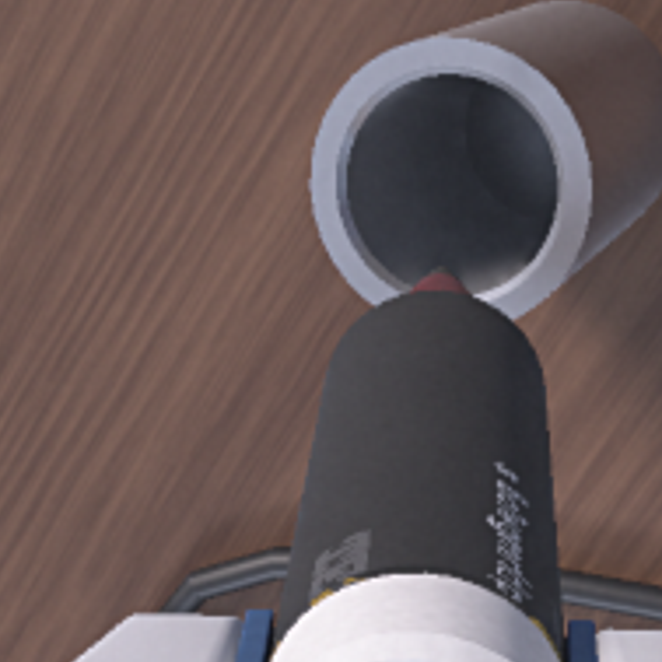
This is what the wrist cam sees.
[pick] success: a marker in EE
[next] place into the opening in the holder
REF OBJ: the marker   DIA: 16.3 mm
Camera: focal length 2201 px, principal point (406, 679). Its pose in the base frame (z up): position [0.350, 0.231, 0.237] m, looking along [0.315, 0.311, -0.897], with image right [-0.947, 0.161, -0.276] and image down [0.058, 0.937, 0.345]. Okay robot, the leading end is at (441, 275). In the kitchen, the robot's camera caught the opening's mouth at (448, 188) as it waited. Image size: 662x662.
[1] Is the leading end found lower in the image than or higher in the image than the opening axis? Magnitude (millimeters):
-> 6 mm lower
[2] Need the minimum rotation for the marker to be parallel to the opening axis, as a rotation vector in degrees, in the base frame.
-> [8, 13, 0]
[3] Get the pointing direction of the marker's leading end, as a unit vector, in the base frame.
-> [0.22, -0.14, -0.96]
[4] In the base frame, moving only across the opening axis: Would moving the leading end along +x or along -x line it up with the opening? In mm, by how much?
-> 0 mm
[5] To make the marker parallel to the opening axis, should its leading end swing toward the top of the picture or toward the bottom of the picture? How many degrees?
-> 5.6° down
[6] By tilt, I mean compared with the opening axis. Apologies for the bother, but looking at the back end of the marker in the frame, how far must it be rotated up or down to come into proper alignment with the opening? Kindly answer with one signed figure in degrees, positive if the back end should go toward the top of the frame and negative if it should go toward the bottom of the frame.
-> +5.6°
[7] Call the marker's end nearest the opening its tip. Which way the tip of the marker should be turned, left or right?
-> It should be turned to the right.
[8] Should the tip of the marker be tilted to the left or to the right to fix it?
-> The tip should be tilted to the right.
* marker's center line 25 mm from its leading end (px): (436, 369)
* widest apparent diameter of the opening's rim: 225 px
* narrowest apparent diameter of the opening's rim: 211 px
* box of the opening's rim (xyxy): [344, 74, 556, 298]
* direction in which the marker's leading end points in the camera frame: [0.03, -0.45, 0.89]
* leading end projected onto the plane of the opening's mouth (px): (463, 260)
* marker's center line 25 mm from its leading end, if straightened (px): (355, 335)
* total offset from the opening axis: 6 mm
